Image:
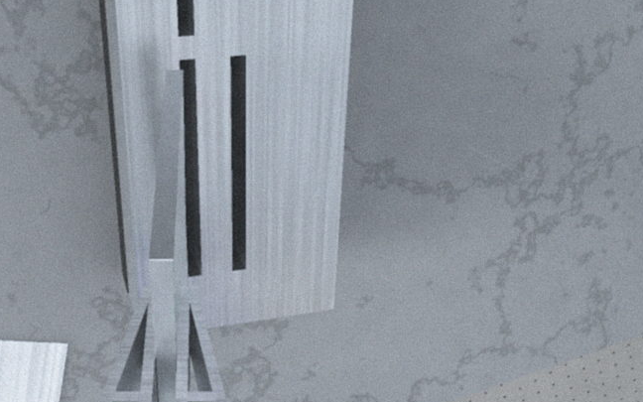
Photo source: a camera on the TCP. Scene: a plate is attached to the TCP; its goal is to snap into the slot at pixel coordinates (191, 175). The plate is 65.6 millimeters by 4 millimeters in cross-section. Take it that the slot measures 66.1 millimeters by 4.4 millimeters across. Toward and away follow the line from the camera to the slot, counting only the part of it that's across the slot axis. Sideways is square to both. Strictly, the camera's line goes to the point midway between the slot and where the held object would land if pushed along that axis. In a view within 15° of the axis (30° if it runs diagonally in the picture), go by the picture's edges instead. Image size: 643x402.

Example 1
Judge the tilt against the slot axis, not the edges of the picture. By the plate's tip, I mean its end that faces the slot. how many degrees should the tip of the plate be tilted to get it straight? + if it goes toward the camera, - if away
-7°
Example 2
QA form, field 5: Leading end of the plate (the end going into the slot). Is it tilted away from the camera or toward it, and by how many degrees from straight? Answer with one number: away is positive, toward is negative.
-7°
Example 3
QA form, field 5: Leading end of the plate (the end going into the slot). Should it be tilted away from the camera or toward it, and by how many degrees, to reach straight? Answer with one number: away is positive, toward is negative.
7°
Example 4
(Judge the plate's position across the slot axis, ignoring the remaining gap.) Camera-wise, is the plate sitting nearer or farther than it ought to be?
nearer
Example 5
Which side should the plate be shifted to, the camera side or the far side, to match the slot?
The far side, 5 mm.
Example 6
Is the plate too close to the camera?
Yes.
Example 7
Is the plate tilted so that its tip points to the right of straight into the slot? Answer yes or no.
yes
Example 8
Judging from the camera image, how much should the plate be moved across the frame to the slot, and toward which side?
4 mm toward the right
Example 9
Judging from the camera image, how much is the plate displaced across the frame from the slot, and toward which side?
4 mm toward the left
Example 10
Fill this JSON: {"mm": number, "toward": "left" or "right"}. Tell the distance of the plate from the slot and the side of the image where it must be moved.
{"mm": 4, "toward": "right"}
